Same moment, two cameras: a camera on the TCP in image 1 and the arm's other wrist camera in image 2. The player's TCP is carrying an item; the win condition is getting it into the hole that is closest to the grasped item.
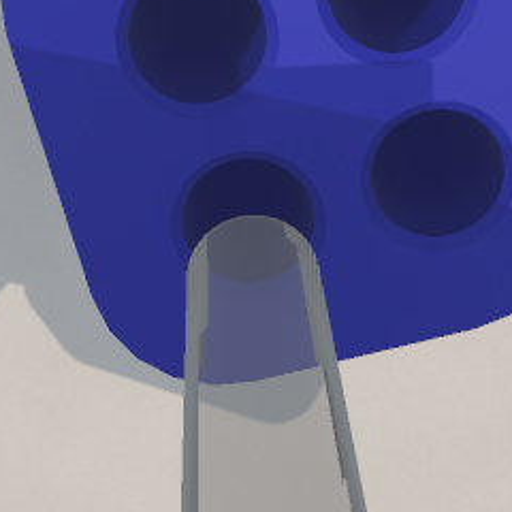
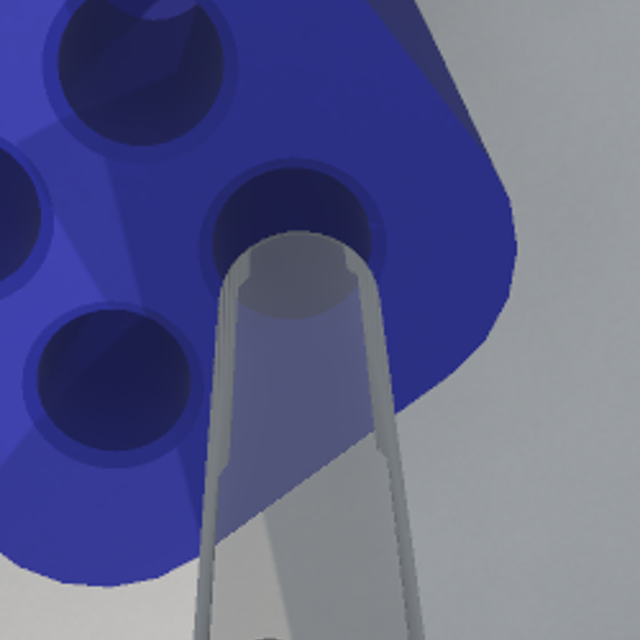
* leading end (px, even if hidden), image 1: (252, 274)
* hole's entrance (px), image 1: (248, 225)
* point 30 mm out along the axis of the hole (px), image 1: (256, 380)
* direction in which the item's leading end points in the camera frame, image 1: [-0.01, -0.41, 0.91]
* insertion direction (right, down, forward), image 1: [0.00, -0.44, 0.90]
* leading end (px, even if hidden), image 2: (298, 302)
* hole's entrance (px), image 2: (292, 249)
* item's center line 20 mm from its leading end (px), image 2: (302, 433)
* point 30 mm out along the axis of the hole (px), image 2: (315, 427)
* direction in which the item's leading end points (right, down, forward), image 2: [0.04, -0.45, 0.89]
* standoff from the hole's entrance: 10.9 mm
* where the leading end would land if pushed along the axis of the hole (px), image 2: (291, 247)
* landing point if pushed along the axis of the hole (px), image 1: (250, 225)

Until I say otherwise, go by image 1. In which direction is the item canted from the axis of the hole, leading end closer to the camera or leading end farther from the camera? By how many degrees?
2° farther

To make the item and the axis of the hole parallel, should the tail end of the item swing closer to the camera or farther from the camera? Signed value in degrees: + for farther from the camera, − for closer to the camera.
2

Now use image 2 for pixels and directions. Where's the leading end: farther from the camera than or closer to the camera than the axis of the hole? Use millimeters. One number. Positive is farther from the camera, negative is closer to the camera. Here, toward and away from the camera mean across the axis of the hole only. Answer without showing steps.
-0.1

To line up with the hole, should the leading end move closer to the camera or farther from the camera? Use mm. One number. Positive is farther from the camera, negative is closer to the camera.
0.1
